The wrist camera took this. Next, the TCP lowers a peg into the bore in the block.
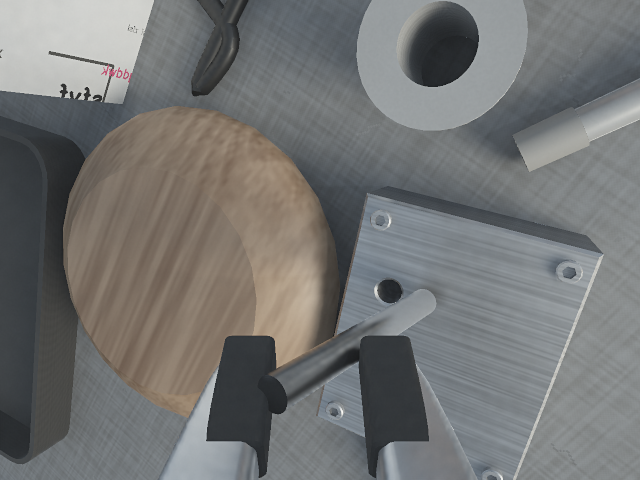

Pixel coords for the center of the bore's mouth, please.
(388, 292)
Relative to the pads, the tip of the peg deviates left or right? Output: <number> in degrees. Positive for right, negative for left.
37.8
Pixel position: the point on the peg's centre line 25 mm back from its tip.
(371, 333)
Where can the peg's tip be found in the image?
(424, 301)
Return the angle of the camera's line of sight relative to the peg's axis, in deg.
30.2
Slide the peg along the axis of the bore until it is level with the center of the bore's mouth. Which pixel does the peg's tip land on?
(425, 298)
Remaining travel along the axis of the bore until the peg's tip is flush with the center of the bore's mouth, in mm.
2.7 mm
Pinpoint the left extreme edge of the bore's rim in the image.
(376, 290)
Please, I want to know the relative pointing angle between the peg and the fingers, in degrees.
42.8
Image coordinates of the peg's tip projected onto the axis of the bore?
(386, 295)
